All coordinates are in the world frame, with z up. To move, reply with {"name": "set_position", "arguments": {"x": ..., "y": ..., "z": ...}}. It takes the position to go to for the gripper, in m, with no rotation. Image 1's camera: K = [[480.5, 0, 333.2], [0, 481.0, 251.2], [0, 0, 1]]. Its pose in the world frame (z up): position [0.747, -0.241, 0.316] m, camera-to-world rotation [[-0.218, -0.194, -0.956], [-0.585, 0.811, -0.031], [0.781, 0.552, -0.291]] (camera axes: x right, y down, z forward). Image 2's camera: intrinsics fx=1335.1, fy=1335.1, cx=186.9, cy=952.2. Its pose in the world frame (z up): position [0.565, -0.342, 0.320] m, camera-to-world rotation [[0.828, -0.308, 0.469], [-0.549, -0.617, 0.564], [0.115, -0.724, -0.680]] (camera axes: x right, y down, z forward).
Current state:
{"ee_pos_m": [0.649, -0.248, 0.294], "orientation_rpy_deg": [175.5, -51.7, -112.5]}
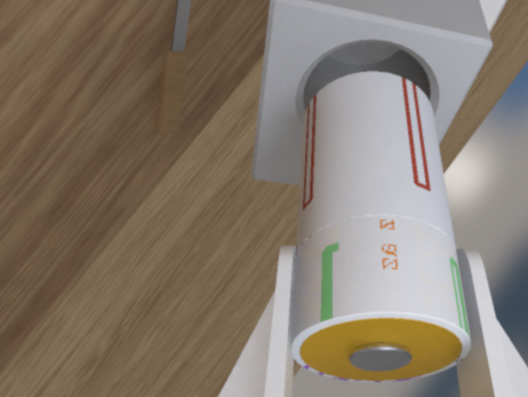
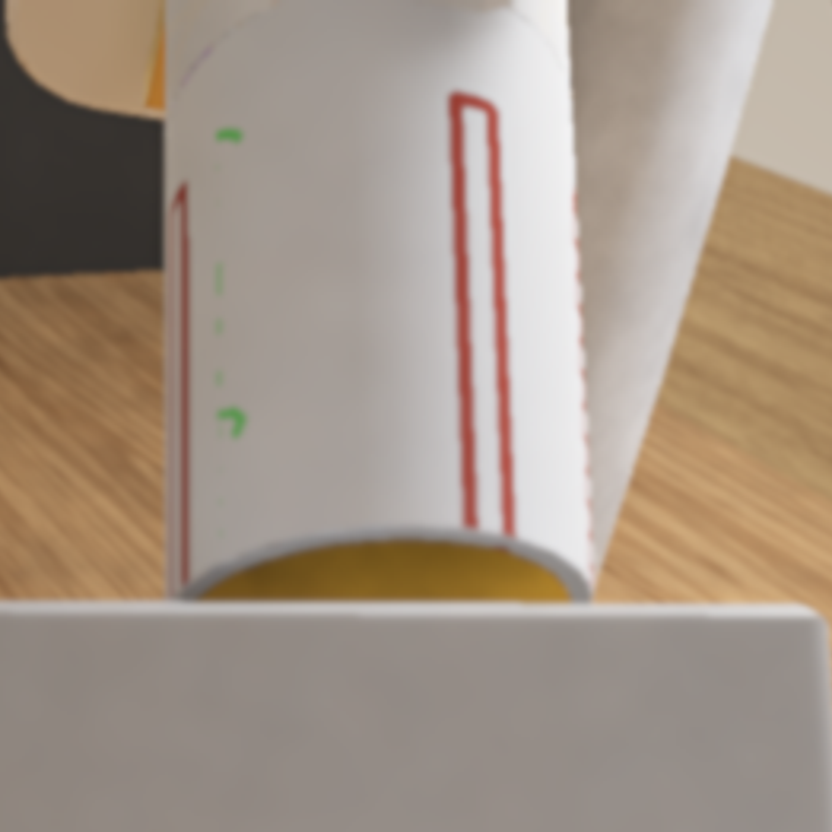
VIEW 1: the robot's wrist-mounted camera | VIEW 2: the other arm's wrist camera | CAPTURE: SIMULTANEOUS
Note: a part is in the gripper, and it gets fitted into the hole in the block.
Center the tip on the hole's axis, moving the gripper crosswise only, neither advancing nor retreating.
{"name": "set_position", "arguments": {"x": 0.649, "y": -0.248, "z": 0.294}}
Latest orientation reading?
[175.5, -51.7, -112.5]
